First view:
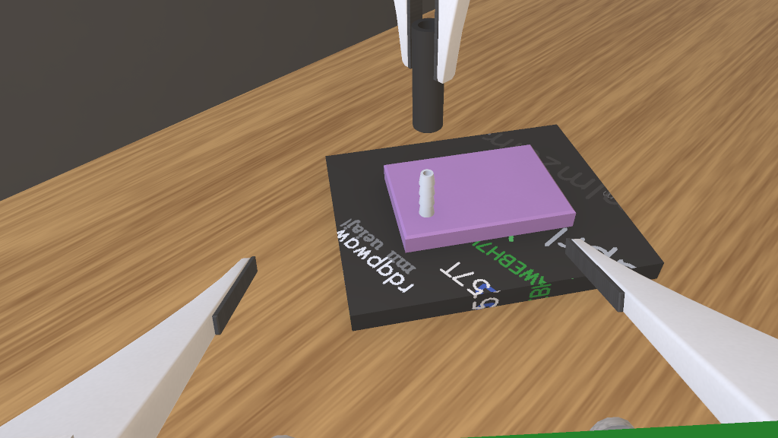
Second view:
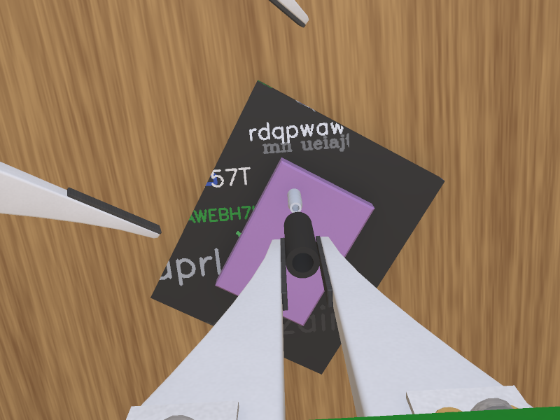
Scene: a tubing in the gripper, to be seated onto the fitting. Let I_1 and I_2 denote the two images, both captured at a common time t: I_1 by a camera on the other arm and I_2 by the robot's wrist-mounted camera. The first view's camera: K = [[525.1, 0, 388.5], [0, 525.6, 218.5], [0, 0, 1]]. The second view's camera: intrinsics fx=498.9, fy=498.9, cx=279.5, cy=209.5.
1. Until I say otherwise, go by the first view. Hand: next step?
It's lined up and straight, so slide it straight on.
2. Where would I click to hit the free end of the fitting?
(427, 173)
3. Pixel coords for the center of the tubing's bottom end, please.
(427, 125)
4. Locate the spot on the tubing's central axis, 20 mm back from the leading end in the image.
(428, 67)
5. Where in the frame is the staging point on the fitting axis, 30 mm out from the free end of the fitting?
(427, 96)
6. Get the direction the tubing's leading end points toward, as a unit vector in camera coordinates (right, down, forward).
[0.04, 0.74, 0.67]
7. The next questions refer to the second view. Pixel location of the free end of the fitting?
(295, 208)
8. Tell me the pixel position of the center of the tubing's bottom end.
(297, 224)
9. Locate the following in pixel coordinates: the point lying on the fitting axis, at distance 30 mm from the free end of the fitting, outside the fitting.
(299, 235)
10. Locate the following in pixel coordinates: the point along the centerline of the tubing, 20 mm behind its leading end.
(300, 245)
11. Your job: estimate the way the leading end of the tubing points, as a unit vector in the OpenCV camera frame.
[-0.01, -0.30, 0.95]
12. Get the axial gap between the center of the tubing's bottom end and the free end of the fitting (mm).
19.4
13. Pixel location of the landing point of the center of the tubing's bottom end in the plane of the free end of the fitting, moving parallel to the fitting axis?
(295, 208)
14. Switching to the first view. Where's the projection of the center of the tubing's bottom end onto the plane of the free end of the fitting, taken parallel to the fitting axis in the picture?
(427, 172)
